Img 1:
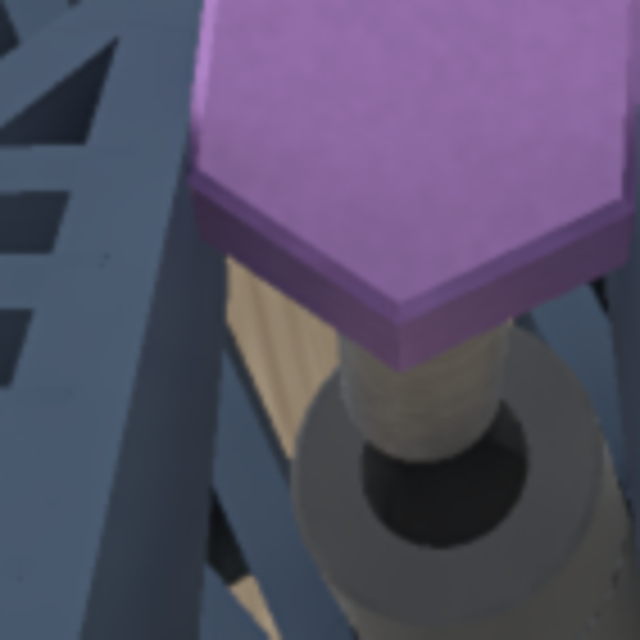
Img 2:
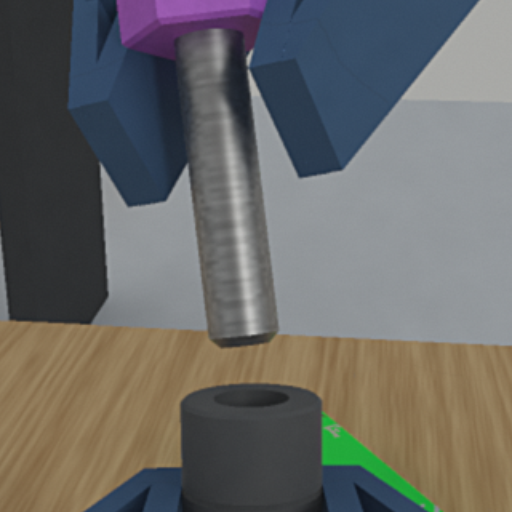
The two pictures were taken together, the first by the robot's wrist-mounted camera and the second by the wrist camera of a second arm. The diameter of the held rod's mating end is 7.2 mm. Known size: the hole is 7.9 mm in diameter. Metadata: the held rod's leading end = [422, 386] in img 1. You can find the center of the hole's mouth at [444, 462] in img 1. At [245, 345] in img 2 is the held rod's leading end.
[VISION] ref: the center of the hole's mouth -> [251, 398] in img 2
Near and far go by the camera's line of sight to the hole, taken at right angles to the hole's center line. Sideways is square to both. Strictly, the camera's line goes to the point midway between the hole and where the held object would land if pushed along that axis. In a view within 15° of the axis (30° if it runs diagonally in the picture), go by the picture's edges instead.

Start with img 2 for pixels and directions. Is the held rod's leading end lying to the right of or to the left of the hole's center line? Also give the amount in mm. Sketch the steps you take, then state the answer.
Leading end at [245, 345], hole at [251, 398]
Gap along the axis ≈ 5.8 mm
Pushed straight in, it lands at [246, 401]
Its miss has a component of 5.2 px to the left
Scale that way ≈ 9.72 px/mm
Offset = 5.2 / 9.72 = 0.5 mm
Answer: left, 0.5 mm
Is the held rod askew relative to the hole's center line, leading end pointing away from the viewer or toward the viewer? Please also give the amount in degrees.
toward, 9 deg
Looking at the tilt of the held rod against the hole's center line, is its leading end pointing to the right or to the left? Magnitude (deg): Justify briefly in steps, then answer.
Leading end at [245, 345]
30 mm back along its center line: [210, 52]
If it were straight, that would be at [241, 42]
The difference has a component of 32.0 px to the left
At about 10.03 px/mm, that's 32.0 / 10.03 = 3.2 mm
Its back end leans asin(3.2 / 30) = 6° that way, so its leading end points to the right
Answer: right, 6 deg
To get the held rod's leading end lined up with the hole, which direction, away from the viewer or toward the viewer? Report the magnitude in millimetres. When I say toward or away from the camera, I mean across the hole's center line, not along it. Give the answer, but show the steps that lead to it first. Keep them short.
Img 2: leading end at [245, 345], hole at [251, 398]
Img 1: leading end at [422, 386], hole at [444, 462]
Let g be the gap along the axis, d the offset away from img 2's camera, and s the offset to the right in img 2
s ≈ -0.5 mm
In img 2 it looks 5.3 mm out along the axis: 0.97 g + 0.23 d = 5.3
In img 1 it looks 3.4 mm out along the axis: 0.37 g - 0.93 d - 0.03 s = 3.4
Solving: g = 5.8 mm, d = -1.3 mm
Answer: away, 1.3 mm
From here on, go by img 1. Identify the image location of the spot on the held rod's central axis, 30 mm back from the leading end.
[419, 148]
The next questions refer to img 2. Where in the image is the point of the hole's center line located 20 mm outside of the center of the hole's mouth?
[248, 204]
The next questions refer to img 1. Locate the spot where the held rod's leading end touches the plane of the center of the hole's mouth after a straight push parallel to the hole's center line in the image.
[442, 432]
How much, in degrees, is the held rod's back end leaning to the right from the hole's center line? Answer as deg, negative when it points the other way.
6
